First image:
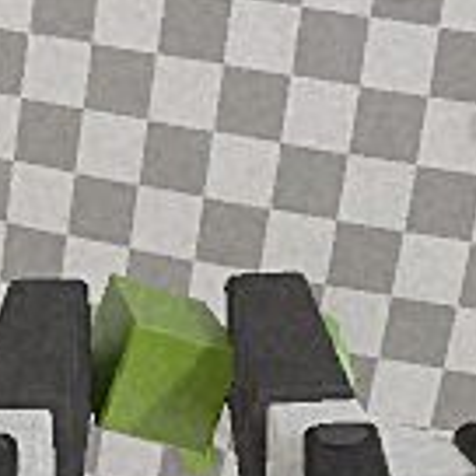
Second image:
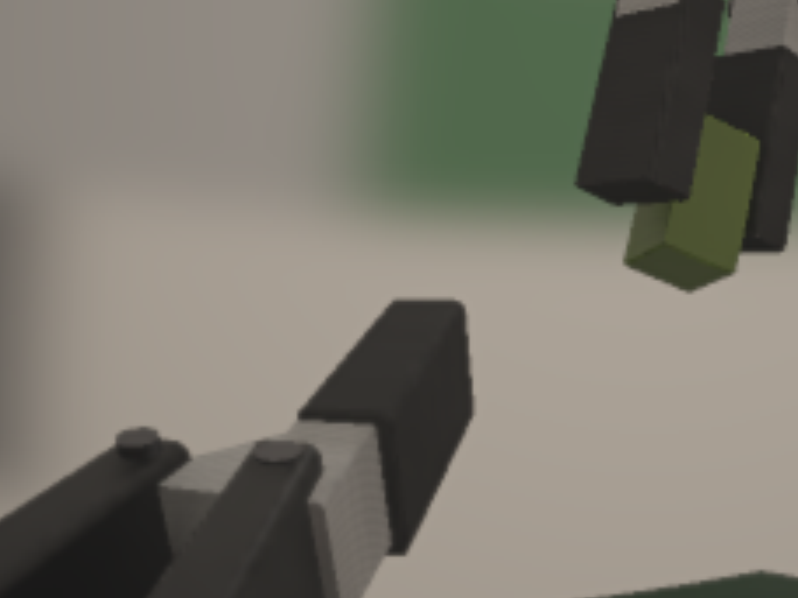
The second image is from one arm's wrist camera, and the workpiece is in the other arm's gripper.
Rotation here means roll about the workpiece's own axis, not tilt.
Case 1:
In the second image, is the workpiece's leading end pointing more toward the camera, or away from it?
toward
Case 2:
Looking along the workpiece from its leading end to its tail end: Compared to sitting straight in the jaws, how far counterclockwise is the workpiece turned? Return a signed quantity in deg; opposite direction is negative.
21
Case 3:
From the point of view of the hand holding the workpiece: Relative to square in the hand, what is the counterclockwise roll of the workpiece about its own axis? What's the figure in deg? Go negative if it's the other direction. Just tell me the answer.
-21
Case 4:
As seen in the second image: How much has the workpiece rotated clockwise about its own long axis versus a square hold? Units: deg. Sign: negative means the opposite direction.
-21
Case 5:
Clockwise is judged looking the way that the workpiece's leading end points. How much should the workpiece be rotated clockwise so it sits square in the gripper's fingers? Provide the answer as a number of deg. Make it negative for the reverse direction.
-21
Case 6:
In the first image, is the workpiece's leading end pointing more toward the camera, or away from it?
away
